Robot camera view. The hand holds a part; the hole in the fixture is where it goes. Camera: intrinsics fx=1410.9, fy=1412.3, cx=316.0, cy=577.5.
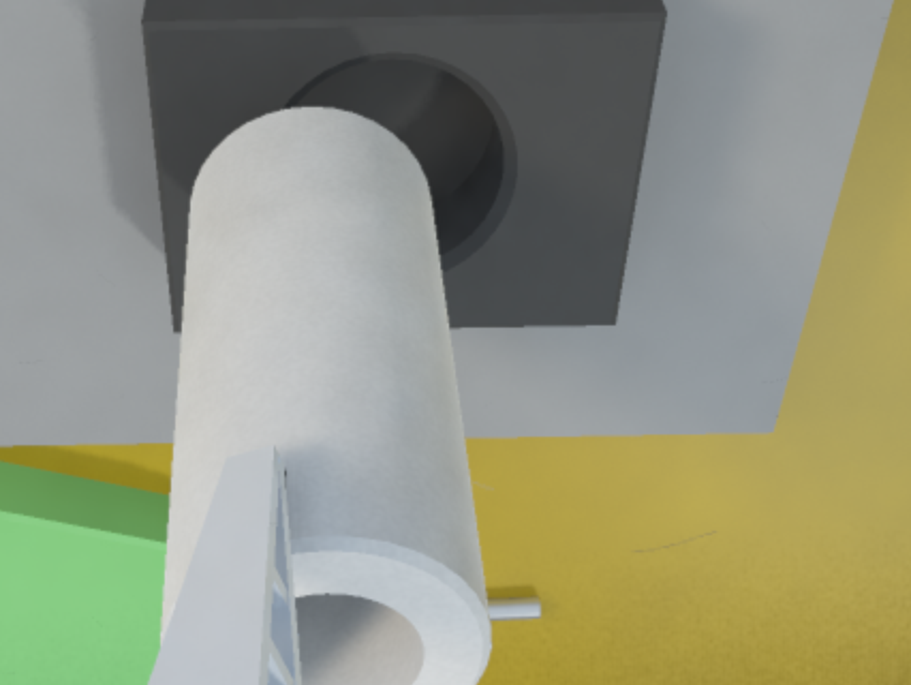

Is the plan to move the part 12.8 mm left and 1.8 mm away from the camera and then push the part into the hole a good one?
No. That move goes the wrong way. Swing the part's rear end 2° towards the camera, pivoting on its tip. Move the part 12.8 mm right and 1.8 mm away from the camera. Then slide it straight in.
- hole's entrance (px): (389, 176)
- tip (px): (311, 218)
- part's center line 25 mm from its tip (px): (314, 315)
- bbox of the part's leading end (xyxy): [190, 107, 431, 315]
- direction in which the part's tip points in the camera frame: [-0.02, -0.73, 0.68]
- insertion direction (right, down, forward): [-0.01, -0.71, 0.70]
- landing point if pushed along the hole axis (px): (310, 171)
